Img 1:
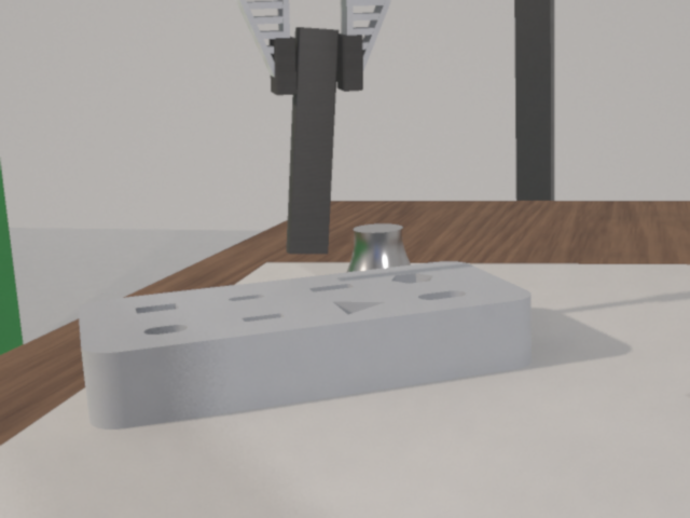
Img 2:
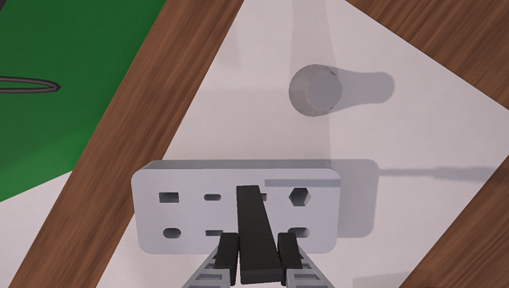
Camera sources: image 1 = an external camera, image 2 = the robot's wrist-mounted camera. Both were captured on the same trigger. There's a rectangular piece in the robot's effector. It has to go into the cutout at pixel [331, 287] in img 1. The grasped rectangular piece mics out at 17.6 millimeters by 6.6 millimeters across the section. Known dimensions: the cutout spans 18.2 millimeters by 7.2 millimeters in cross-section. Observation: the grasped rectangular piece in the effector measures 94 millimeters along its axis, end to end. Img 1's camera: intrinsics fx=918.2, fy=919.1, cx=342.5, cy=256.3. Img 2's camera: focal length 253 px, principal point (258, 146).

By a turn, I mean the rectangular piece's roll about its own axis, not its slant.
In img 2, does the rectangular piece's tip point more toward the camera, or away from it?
away
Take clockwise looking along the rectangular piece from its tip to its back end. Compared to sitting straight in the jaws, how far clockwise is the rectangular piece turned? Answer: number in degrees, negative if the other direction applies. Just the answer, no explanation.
0
